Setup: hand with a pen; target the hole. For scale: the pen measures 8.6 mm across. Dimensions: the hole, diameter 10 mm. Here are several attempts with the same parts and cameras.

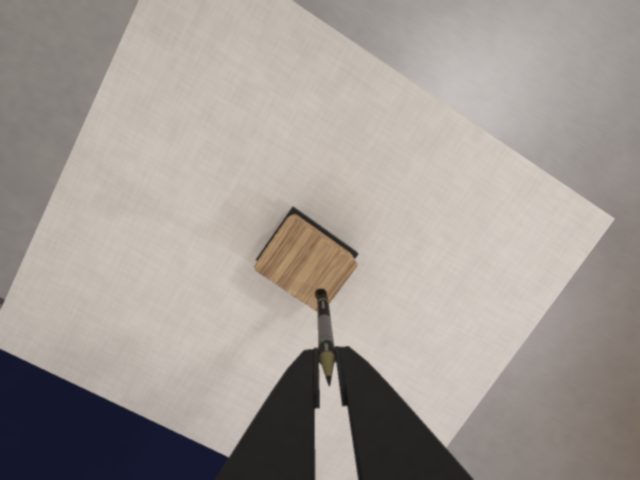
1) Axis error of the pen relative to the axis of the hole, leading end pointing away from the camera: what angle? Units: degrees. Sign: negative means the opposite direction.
0

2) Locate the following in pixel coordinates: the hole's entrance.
(320, 294)

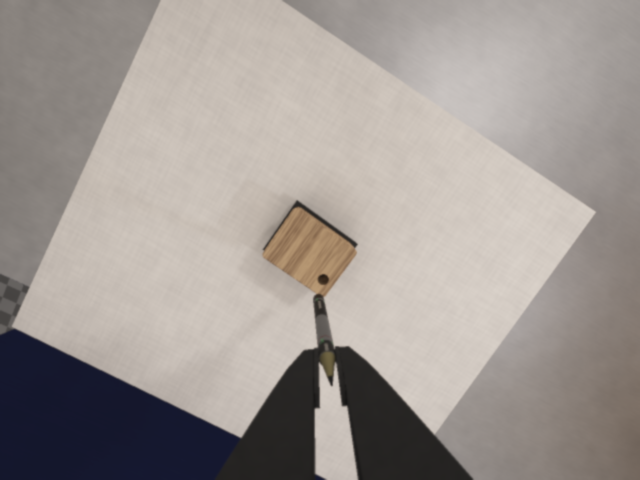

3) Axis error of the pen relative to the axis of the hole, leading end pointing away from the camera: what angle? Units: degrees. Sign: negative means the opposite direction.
0

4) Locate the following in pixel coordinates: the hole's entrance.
(323, 279)

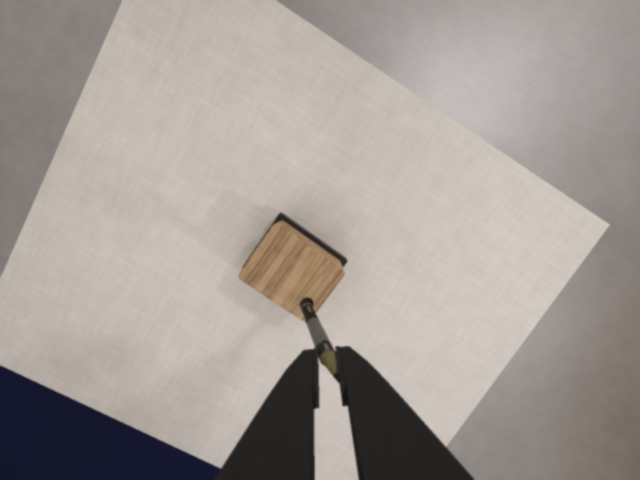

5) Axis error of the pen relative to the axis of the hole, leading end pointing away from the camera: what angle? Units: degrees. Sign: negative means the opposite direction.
4

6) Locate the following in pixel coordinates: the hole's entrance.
(307, 303)

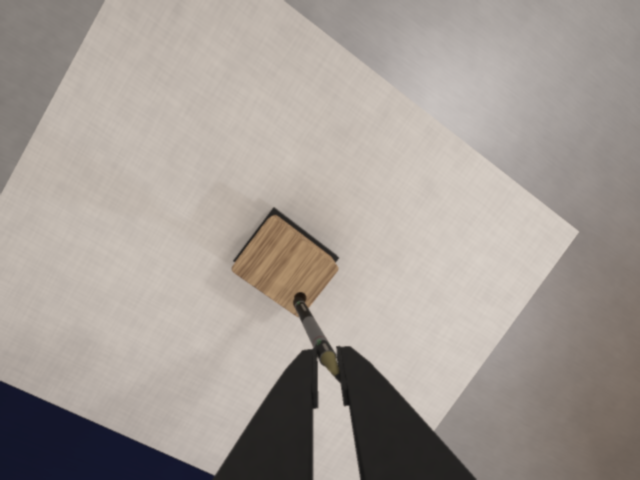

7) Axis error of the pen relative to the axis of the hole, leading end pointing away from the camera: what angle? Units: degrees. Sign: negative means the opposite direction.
0

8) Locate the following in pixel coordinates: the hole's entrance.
(300, 298)

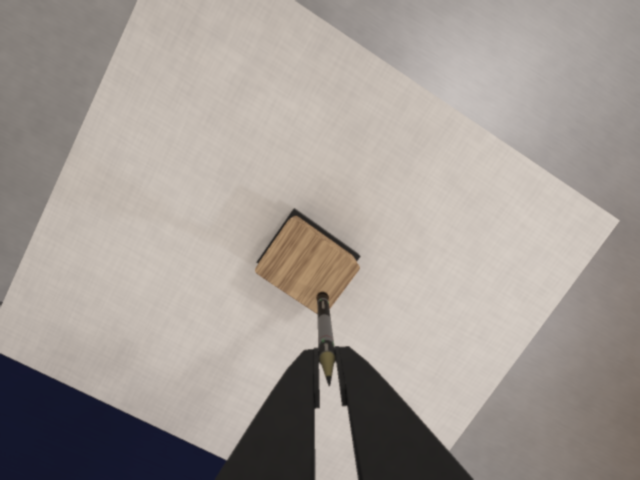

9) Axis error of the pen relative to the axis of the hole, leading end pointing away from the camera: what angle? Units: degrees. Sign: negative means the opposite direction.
0

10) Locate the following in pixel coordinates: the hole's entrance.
(322, 297)
